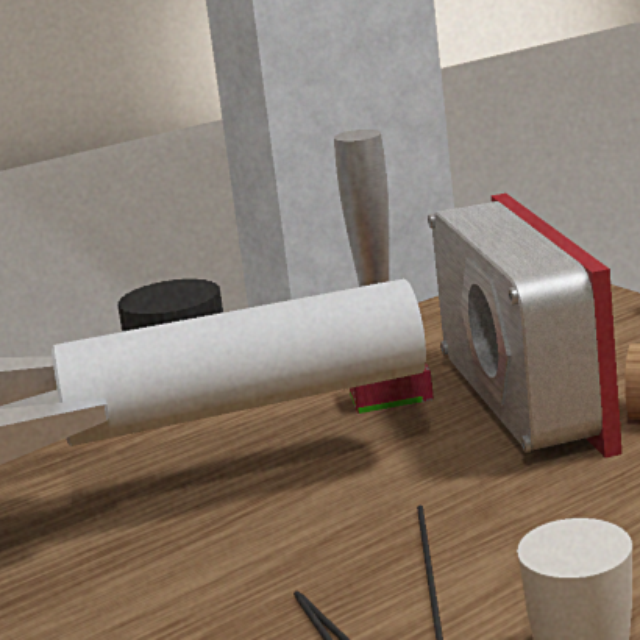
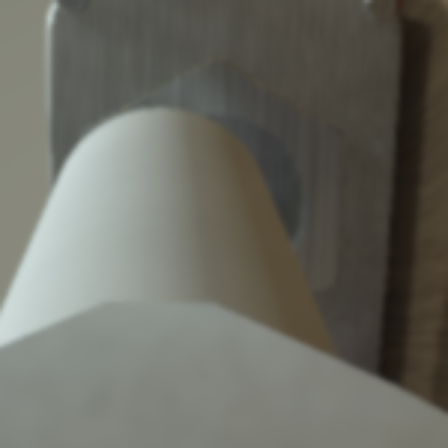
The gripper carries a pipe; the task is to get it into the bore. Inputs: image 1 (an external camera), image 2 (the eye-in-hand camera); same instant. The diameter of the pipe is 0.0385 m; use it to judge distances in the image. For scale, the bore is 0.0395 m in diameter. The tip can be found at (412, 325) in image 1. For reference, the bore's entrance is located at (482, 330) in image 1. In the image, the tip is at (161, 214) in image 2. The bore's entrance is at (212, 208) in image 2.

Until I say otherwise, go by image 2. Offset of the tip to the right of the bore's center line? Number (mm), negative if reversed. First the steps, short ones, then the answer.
Tip at (161, 214), bore at (212, 208)
Gap along the axis ≈ 31.1 mm
Pushed straight in, it lands at (161, 177)
Its miss has a component of 51.2 px to the left
Scale that way ≈ 4.84 px/mm
Offset = 51.2 / 4.84 = 10.6 mm
=> -10.6

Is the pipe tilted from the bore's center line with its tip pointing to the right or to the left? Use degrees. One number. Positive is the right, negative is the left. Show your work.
Tip at (161, 214)
30 mm back along its center line: (161, 263)
If it were straight, that would be at (161, 263)
The difference has a component of 0.0 px to the left
At about 6.64 px/mm, that's 0.0 / 6.64 = 0.0 mm
Its back end leans asin(0.0 / 30) = 0° that way
=> 0

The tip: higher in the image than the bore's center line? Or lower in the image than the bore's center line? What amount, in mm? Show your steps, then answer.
Tip at (161, 214), bore at (212, 208)
Gap along the axis ≈ 31.1 mm
Pushed straight in, it lands at (161, 177)
Its miss has a component of 30.4 px toward the top of the picture
Scale that way ≈ 4.71 px/mm
Offset = 30.4 / 4.71 = 6.5 mm
=> Higher, 6.5 mm
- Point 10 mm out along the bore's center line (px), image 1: (459, 335)
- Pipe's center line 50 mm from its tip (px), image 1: (289, 350)
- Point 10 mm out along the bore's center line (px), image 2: (214, 220)
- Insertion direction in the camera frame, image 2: [0.01, -0.35, 0.94]
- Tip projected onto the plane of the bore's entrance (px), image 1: (485, 311)
